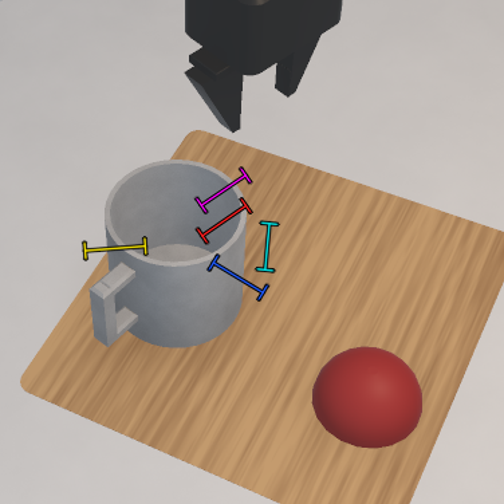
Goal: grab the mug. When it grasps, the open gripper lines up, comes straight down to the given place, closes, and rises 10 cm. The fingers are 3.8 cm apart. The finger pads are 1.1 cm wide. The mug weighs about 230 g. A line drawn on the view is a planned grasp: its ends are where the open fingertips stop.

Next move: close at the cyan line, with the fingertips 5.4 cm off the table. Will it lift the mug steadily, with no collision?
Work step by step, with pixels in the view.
Open fingertips: (265, 269) and (269, 223)
Way in: clear.
Between the pads: nothing. They close 0.8 cm to the side of it.
Answer: No
